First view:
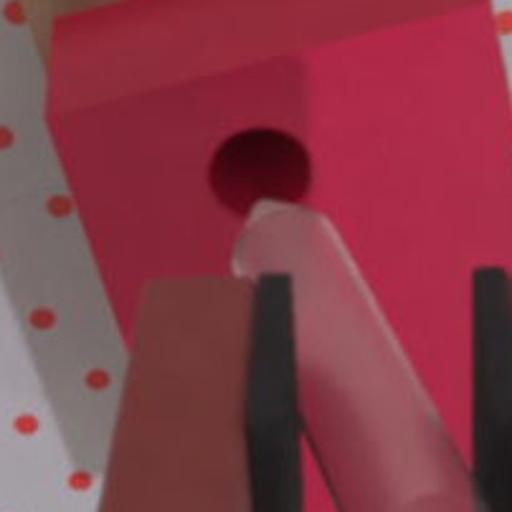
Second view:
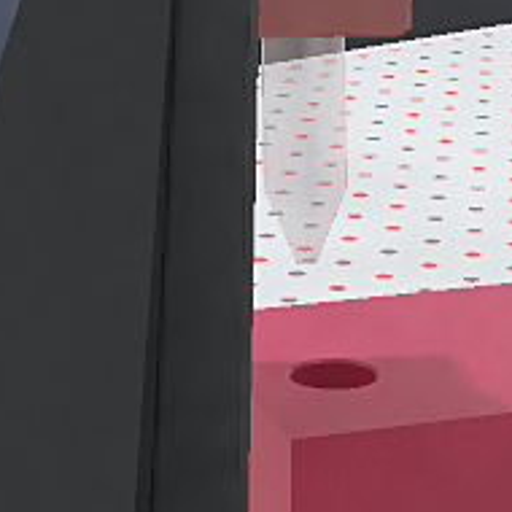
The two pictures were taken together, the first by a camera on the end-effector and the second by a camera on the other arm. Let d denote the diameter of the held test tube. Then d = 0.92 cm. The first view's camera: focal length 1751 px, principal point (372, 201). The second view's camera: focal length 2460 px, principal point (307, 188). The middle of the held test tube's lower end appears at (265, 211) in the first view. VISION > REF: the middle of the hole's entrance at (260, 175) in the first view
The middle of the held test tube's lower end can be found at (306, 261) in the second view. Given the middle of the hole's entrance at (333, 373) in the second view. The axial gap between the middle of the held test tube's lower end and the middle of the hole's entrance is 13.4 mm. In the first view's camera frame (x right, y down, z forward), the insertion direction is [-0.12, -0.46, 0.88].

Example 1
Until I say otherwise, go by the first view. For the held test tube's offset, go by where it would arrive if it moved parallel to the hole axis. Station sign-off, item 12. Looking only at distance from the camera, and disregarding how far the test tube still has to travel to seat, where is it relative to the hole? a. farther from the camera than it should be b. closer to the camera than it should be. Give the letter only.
b

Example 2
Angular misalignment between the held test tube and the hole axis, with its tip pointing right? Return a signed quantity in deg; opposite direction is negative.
-9

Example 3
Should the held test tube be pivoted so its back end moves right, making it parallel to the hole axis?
No
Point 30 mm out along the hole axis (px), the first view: (285, 343)
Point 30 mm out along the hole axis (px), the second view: (336, 114)
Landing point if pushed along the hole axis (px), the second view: (305, 375)
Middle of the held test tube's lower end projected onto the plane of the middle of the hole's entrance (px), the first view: (255, 145)
